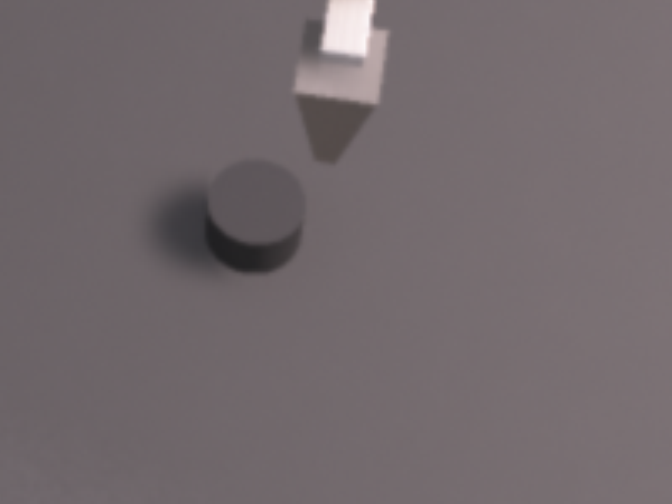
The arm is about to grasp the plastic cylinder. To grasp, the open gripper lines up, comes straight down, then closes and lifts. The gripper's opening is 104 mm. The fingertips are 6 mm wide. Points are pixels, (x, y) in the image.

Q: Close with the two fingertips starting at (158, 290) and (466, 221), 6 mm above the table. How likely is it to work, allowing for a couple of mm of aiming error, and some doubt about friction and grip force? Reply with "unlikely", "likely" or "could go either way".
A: unlikely
